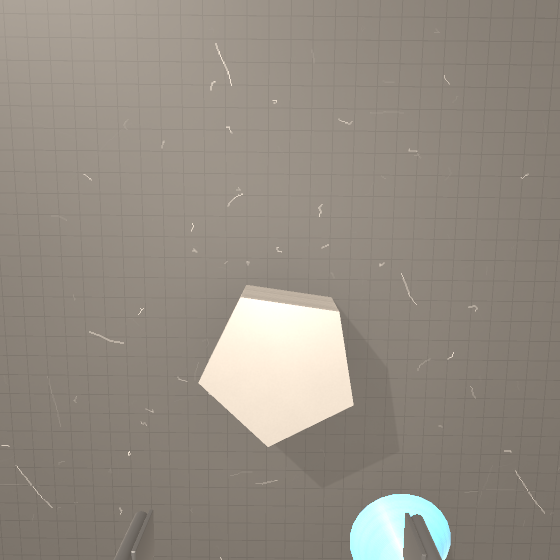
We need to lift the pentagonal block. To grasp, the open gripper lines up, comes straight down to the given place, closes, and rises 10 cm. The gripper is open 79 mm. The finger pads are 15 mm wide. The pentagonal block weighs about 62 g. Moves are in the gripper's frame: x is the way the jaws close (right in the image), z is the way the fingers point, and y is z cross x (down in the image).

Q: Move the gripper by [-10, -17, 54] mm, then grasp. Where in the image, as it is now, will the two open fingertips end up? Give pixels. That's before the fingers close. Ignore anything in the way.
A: [161, 411] and [350, 413]

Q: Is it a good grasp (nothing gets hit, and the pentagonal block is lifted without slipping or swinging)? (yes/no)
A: no

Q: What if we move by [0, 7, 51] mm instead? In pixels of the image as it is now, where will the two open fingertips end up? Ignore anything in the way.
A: [185, 466] and [373, 468]

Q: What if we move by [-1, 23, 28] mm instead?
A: [171, 539] and [379, 541]

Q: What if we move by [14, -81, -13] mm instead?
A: [183, 287] and [480, 290]

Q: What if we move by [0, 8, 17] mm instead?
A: [167, 520] and [390, 522]
